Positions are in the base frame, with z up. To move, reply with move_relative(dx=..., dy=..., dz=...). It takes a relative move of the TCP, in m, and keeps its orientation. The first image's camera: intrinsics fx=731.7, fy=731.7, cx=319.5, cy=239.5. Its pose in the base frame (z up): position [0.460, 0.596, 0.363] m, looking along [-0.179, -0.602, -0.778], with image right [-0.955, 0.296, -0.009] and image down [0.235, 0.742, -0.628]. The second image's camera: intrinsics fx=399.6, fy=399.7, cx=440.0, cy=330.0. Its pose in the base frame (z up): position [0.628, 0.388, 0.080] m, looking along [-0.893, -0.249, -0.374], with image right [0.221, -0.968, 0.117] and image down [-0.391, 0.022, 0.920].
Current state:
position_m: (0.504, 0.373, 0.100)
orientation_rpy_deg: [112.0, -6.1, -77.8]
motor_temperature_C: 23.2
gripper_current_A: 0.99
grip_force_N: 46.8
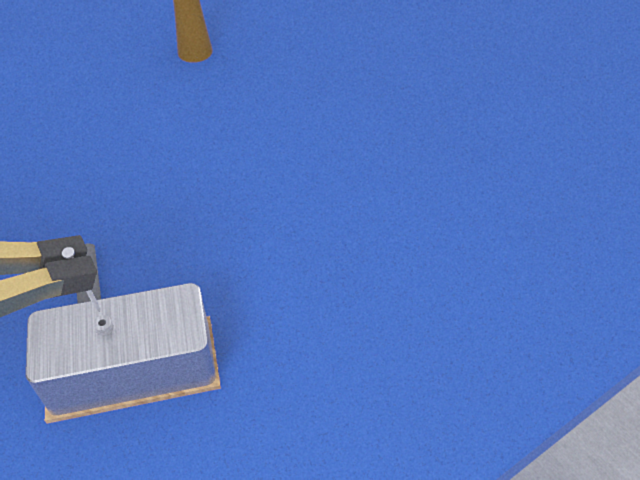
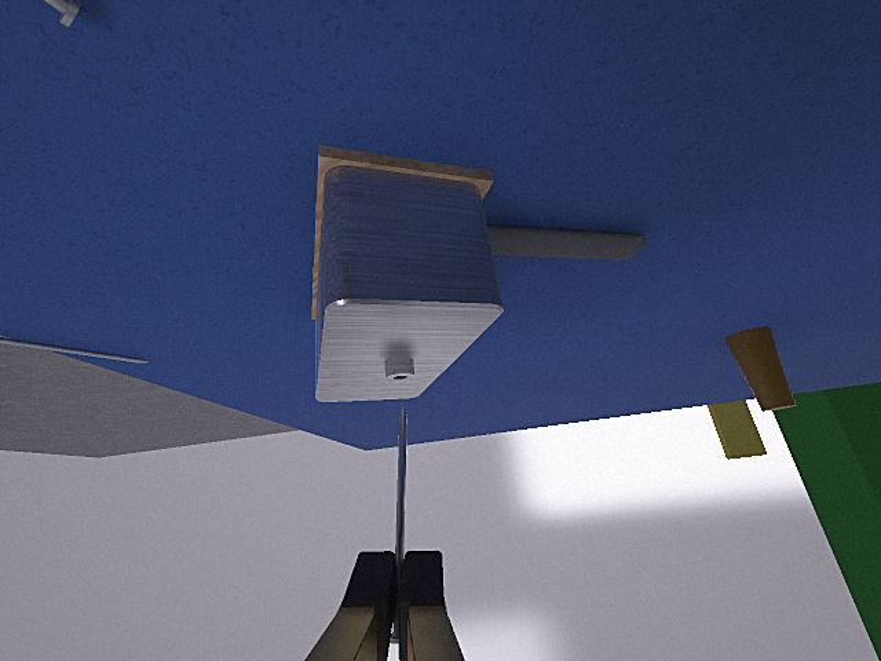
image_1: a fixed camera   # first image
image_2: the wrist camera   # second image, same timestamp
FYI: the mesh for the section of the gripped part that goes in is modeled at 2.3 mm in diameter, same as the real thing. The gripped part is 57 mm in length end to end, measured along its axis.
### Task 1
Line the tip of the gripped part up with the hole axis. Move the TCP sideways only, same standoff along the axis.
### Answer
move_relative(dx=0.001, dy=0.000, dz=0.000)

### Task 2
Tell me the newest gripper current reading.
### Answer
0.99 A
